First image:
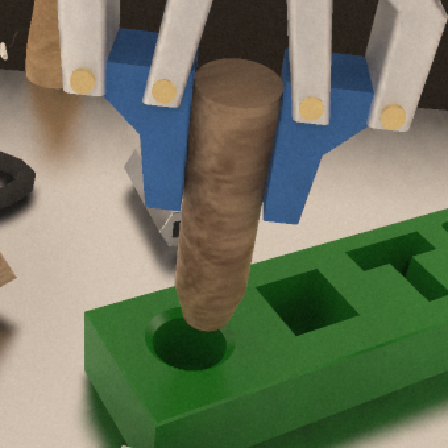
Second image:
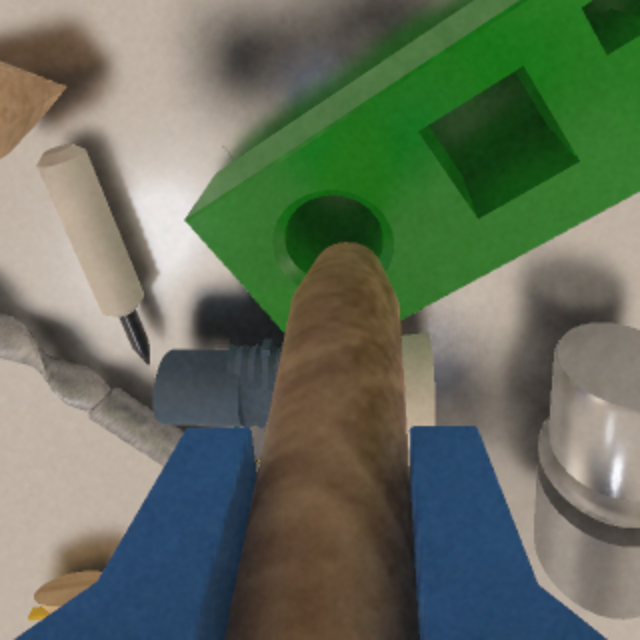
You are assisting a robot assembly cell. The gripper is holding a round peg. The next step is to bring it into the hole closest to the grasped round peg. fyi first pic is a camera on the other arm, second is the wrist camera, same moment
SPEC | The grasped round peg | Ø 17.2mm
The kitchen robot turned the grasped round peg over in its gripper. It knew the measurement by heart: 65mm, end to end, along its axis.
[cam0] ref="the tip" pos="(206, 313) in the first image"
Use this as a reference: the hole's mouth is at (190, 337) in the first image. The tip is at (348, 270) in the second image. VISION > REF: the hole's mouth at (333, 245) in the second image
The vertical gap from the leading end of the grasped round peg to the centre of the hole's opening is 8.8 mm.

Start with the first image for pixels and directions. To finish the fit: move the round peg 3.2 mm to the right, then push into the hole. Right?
No. That move goes the wrong way. Tilt the round peg's back end 4° further from the camera, pivoting on its tip. Shift the round peg 3.2 mm to the left. Then guide it straight in.
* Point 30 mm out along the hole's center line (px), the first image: (201, 245)
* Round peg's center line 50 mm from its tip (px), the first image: (229, 147)
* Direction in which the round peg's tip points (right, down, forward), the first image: [-0.08, 0.67, 0.74]
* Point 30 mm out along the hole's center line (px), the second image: (317, 358)
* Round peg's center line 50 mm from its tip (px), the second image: (324, 609)
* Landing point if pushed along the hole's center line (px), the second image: (350, 244)
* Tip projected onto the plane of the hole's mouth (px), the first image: (203, 338)
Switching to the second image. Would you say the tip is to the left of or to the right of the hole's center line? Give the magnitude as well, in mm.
Right, 3.2 mm
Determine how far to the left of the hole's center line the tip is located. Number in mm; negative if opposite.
-3.2
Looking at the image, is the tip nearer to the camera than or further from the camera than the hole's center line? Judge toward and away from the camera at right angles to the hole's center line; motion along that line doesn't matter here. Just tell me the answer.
Nearer
